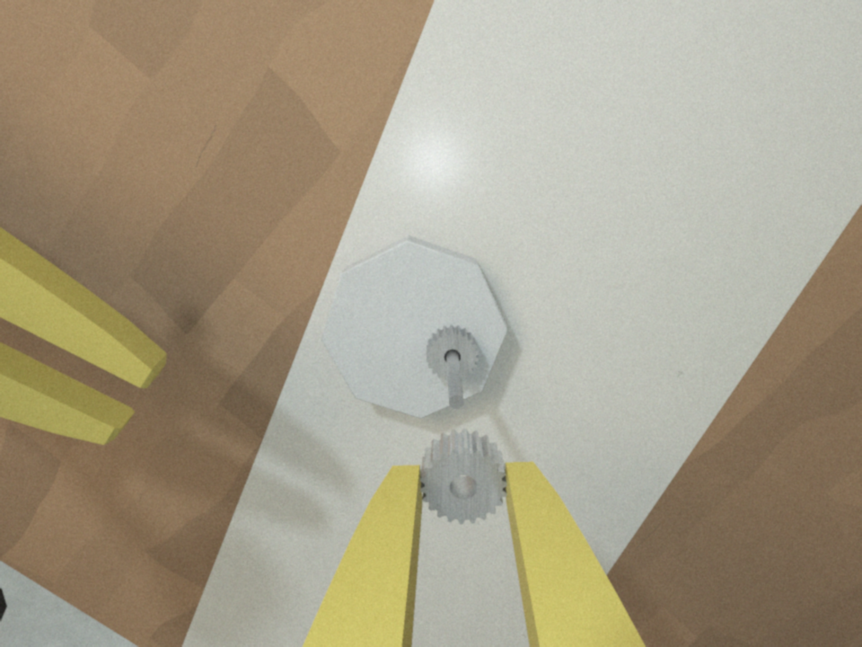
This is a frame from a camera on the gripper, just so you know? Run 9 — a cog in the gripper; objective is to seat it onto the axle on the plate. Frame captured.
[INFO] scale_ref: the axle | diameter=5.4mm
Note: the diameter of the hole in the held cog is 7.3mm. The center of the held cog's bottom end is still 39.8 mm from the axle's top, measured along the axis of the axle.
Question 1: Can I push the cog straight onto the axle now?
Yes. It's lined up and straight, so push it straight on.
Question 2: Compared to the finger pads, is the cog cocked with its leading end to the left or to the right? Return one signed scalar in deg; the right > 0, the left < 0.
0
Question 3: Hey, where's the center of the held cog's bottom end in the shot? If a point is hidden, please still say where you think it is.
(462, 465)
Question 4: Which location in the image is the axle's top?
(456, 402)
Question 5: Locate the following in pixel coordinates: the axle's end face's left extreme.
(449, 402)
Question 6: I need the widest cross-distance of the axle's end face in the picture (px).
15
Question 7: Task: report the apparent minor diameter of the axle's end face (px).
13
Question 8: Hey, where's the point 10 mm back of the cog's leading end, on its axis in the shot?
(463, 486)
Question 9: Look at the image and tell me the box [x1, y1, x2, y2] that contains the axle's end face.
[449, 395, 463, 408]
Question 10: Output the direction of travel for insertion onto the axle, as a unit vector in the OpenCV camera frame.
[0.01, -0.30, 0.95]
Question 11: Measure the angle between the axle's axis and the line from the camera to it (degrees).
26
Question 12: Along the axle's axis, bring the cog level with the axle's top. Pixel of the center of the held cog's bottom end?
(457, 402)
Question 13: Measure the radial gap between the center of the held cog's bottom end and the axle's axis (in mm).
0
